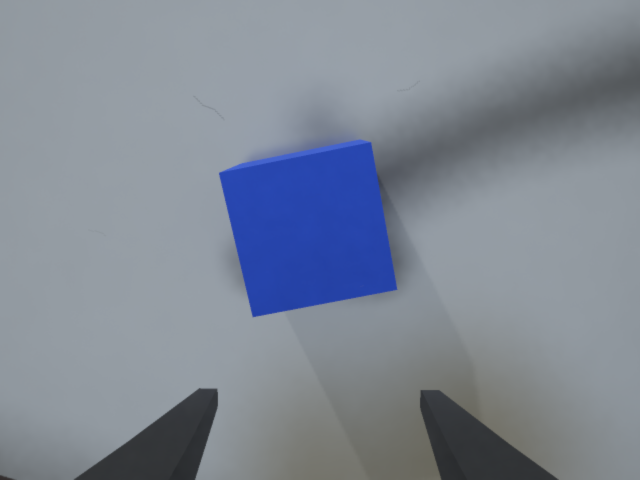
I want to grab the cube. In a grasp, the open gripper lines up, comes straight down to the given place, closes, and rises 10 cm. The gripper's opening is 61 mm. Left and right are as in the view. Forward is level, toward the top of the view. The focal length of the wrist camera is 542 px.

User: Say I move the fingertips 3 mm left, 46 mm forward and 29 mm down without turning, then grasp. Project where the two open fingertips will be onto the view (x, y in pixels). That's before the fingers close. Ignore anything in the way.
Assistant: (219, 228) and (400, 229)

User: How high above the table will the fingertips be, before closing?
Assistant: 29 mm

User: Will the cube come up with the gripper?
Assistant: Yes
